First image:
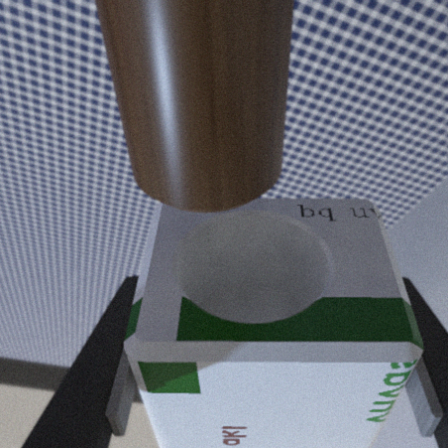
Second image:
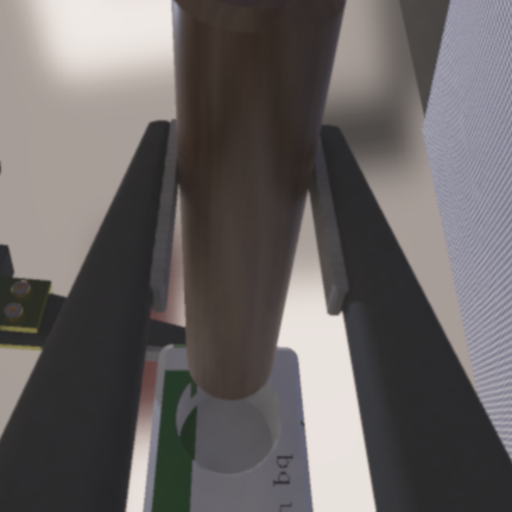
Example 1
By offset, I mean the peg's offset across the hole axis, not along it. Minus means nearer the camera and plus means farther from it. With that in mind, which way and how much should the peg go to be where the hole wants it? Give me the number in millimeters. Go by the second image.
-7.0 mm
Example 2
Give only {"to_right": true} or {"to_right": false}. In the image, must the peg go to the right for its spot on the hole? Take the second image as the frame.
{"to_right": true}
